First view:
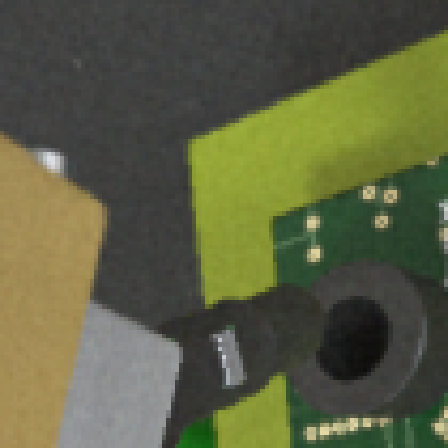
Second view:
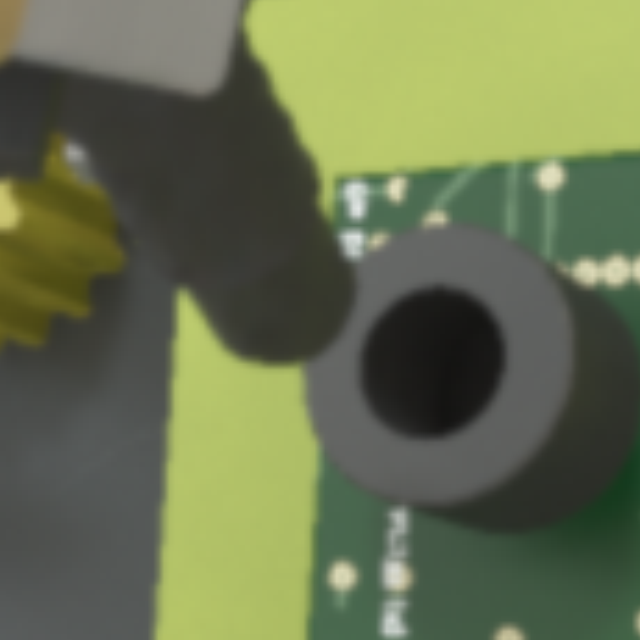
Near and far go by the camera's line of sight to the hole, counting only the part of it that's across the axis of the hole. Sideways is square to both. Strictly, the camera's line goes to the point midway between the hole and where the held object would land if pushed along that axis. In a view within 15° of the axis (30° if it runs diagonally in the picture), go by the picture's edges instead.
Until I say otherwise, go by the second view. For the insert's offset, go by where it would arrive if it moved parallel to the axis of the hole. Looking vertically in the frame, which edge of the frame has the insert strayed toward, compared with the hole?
The bottom edge
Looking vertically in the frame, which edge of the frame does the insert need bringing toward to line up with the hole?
The top edge
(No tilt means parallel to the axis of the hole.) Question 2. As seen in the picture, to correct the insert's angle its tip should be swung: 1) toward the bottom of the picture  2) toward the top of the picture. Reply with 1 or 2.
2
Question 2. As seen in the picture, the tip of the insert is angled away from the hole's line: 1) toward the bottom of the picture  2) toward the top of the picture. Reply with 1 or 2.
1
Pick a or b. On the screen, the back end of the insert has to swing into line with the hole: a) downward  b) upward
a
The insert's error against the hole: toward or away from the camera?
Away
